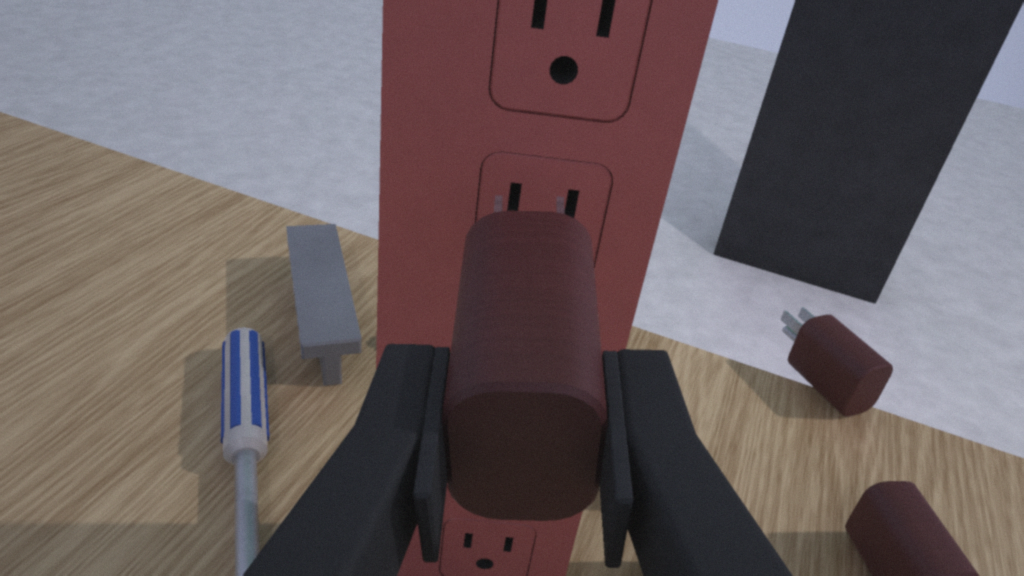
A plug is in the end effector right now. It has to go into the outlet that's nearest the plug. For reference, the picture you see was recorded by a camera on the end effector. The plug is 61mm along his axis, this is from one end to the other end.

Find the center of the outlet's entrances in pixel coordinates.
(539, 221)
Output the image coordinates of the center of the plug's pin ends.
(528, 227)
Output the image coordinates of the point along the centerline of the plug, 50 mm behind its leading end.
(524, 407)
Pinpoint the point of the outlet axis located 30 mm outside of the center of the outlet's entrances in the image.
(540, 298)
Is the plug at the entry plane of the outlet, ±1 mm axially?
No
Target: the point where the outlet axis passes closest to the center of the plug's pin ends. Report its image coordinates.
(539, 238)
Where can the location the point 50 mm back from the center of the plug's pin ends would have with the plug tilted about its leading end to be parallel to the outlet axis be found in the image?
(526, 384)
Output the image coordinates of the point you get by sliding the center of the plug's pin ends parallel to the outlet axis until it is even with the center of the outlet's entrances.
(529, 210)
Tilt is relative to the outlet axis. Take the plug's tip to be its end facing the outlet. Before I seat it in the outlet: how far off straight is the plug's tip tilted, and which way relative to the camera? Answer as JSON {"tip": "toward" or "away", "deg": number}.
{"tip": "toward", "deg": 6}
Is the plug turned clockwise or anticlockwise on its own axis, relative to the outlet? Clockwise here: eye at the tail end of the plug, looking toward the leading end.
Anticlockwise
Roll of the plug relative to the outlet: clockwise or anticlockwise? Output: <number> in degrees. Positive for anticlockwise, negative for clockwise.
6
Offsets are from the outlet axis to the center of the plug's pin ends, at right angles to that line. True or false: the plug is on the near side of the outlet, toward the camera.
True
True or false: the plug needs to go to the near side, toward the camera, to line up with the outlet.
False
